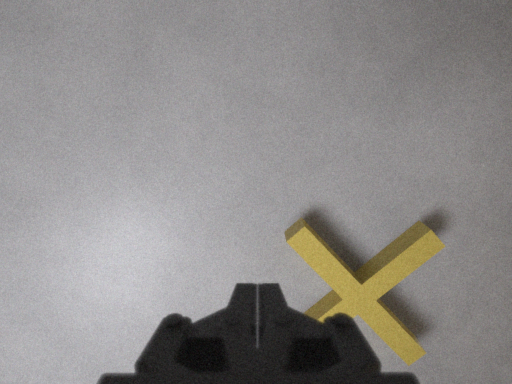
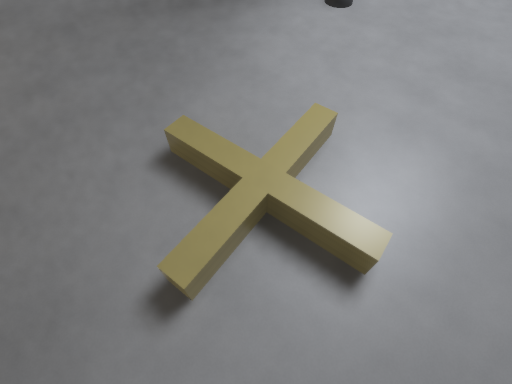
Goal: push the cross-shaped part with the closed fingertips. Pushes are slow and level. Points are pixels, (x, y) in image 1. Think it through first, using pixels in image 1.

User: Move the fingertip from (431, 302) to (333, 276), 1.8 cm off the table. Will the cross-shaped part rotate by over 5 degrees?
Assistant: Center of mass: (355, 292)
Looking along the push, its line passes 1.2 cm right of the center of mass.
Pushing on the right turns it counterclockwise.
Answer: Yes.
